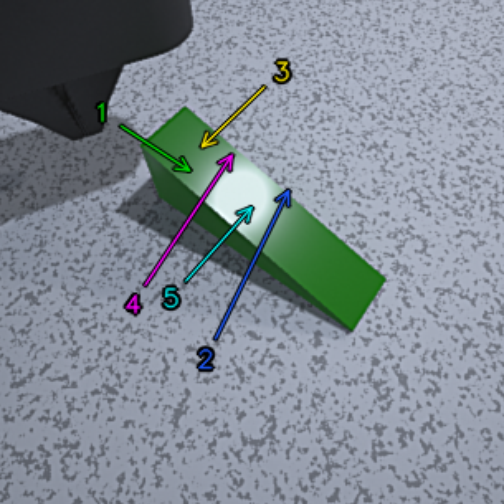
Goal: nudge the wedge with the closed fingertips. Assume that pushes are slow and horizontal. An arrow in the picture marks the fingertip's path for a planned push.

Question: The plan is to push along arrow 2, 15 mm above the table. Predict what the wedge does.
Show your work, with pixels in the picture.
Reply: The push goes from (215, 338) to (288, 191).
In the picture, it goes mostly up.
The center of mass is at (236, 203).
The push's line passes right of the center of mass.
Pushing up, right of the center of mass, turns it counterclockwise.
Answer: It slides, and turns counterclockwise by about 45° (seen from above).
